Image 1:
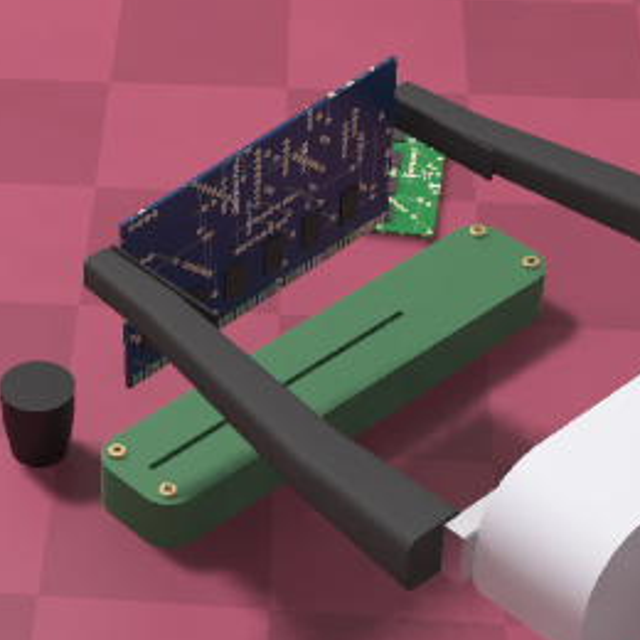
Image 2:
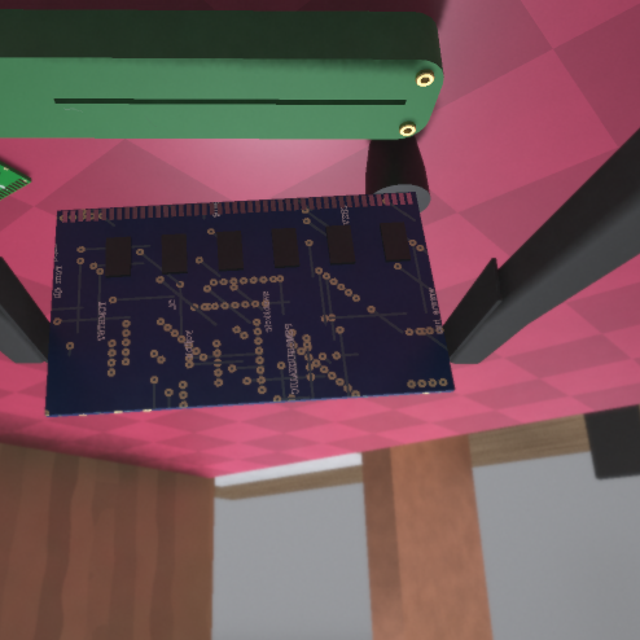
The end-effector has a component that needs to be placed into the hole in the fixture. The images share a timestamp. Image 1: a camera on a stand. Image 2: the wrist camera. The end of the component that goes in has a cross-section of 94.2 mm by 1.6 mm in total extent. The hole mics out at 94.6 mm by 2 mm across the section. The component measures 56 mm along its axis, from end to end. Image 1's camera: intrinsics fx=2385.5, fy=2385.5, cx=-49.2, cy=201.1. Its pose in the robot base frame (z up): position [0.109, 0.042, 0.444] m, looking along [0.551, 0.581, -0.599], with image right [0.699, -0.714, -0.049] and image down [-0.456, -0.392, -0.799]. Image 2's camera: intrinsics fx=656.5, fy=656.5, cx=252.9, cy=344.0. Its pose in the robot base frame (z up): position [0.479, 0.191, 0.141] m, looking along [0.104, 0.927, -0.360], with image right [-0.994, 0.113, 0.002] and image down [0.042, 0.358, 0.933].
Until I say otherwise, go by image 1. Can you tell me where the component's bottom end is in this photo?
x=260, y=300
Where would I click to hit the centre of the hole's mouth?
x=280, y=387
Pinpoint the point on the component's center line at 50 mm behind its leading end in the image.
x=262, y=155
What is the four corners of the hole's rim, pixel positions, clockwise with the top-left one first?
x=153, y=462, x=394, y=313, x=399, y=317, x=158, y=466
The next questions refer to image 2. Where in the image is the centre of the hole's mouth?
x=230, y=101
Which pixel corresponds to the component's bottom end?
x=237, y=202
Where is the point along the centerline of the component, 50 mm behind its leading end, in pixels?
x=250, y=380
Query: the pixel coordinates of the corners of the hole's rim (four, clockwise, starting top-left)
x=60, y=98, x=398, y=99, x=397, y=105, x=62, y=103
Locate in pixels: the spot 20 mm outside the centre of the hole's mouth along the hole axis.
x=229, y=163
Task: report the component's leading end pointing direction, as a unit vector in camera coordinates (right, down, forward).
[-0.07, -0.92, 0.40]
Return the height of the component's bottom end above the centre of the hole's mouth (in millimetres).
27.4 mm
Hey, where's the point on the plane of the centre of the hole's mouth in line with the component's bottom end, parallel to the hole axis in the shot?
x=238, y=118
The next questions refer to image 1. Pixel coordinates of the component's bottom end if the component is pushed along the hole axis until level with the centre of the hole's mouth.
x=257, y=379
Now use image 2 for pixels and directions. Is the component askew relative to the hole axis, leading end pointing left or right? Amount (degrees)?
Left, 4 degrees
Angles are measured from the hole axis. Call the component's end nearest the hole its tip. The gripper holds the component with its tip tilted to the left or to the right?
The tip is tilted to the left.
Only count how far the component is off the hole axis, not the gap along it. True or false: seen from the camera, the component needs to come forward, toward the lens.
True
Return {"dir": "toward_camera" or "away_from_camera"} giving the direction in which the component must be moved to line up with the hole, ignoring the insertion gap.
{"dir": "toward_camera"}
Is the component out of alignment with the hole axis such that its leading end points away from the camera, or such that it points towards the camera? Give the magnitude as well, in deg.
Away, 2 degrees
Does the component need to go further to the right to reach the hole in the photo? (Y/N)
N
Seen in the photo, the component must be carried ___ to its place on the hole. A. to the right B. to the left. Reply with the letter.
B
